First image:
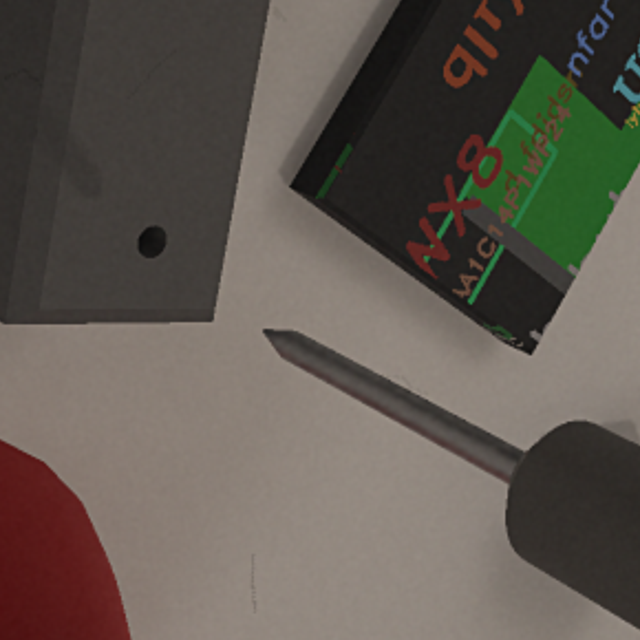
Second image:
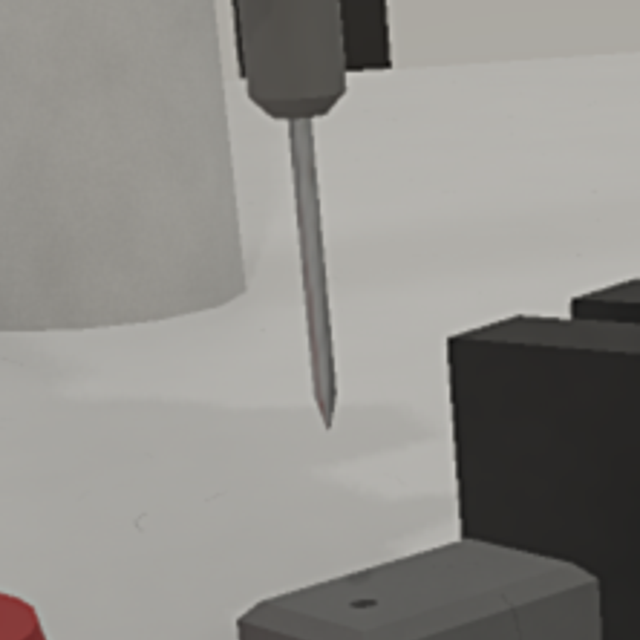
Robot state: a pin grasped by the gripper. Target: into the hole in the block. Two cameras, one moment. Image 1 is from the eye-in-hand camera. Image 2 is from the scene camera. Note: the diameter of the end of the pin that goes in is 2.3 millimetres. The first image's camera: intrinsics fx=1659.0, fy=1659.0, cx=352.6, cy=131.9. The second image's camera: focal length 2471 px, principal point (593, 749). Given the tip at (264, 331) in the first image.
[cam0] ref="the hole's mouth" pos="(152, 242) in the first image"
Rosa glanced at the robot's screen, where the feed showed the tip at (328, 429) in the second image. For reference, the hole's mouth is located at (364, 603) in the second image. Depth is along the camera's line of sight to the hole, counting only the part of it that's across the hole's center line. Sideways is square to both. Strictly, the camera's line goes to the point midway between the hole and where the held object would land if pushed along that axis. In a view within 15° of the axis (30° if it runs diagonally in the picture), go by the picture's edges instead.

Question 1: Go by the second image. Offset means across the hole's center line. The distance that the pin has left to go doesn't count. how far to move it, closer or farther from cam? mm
farther, 0.7 mm

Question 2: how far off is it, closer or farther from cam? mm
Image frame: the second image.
closer, 0.7 mm
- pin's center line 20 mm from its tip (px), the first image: (435, 423)
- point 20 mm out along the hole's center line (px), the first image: (289, 313)
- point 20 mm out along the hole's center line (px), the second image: (346, 408)
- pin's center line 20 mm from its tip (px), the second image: (309, 223)
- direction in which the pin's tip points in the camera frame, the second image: [0.05, 0.93, 0.35]
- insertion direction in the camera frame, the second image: [0.05, 0.93, 0.35]
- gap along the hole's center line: 18.2 mm
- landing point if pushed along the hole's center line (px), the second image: (344, 607)
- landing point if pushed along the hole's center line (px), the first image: (142, 264)
